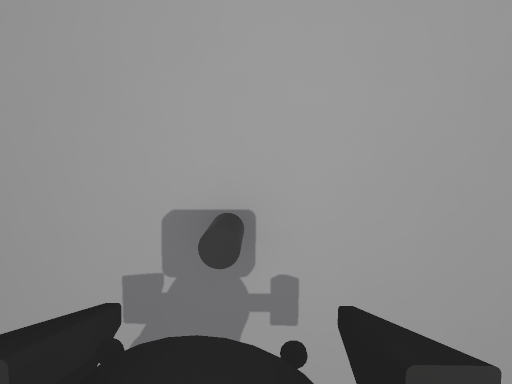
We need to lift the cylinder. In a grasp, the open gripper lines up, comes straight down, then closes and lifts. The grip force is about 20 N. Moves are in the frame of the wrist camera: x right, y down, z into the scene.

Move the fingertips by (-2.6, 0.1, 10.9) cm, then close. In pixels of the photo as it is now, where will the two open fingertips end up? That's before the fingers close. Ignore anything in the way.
(149, 256) and (262, 258)

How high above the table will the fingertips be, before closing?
2.1 cm

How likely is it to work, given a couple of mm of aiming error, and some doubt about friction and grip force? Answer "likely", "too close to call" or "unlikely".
unlikely

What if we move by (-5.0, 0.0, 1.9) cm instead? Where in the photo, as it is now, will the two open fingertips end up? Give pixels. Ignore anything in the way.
(25, 296) and (211, 299)

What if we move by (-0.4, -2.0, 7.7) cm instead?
(167, 234) and (299, 235)
